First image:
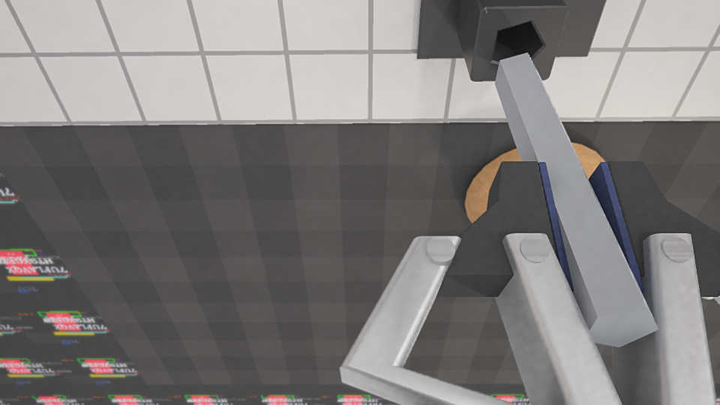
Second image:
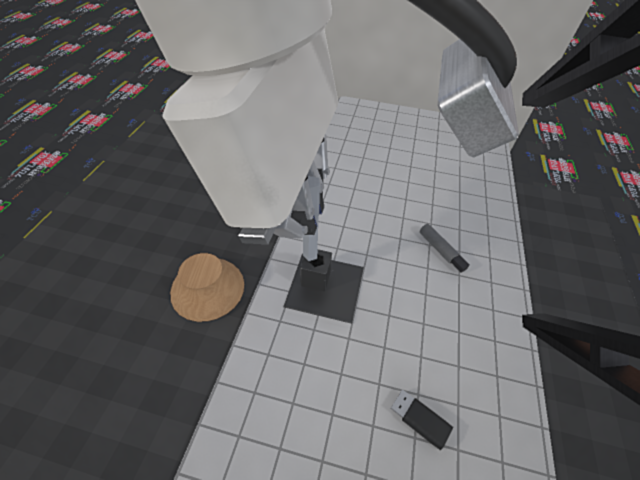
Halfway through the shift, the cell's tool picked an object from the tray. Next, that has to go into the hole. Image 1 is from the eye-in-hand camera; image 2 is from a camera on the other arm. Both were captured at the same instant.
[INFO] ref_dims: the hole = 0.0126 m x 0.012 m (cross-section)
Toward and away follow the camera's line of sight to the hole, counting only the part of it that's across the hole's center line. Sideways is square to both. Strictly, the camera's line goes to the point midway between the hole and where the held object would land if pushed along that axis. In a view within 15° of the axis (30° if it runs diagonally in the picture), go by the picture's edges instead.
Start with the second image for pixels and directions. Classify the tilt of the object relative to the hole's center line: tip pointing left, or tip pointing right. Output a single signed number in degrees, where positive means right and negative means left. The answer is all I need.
0

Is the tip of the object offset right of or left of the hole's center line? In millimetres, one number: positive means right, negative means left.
-4.6

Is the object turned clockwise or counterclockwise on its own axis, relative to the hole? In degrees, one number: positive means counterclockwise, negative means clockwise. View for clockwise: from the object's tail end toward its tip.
-1

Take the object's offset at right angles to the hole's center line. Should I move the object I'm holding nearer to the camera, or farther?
I should move it nearer.

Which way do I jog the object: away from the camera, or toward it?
toward
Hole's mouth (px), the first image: [517, 46]
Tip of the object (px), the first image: [515, 72]
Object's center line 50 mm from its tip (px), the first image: [575, 219]
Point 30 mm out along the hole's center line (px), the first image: [548, 118]
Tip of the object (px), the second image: [310, 255]
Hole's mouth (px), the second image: [316, 259]
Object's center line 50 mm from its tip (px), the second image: [311, 208]
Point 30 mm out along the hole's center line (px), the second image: [317, 234]
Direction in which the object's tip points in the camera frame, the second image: [-0.04, 0.62, 0.78]
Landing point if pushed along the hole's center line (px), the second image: [310, 258]
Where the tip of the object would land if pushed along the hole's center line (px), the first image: [512, 63]

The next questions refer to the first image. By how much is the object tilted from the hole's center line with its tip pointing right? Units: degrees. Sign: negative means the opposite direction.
0
